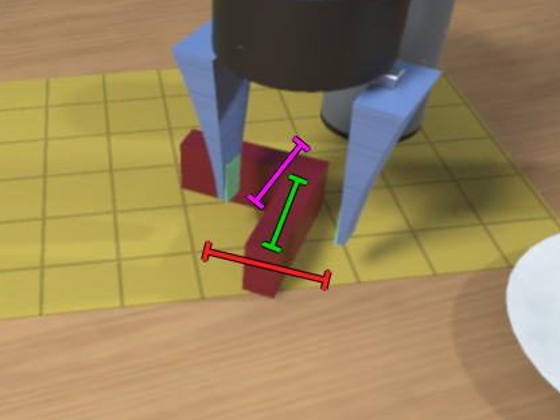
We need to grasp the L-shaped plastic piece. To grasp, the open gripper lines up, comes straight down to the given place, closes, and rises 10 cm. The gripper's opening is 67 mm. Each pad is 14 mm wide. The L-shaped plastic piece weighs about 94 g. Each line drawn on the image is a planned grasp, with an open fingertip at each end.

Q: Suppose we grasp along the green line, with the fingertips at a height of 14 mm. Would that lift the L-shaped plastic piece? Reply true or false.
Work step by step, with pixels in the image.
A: Open fingertips: (271, 247) and (298, 179)
Way in: a finger hits the L-shaped plastic piece at (285, 224).
Answer: false
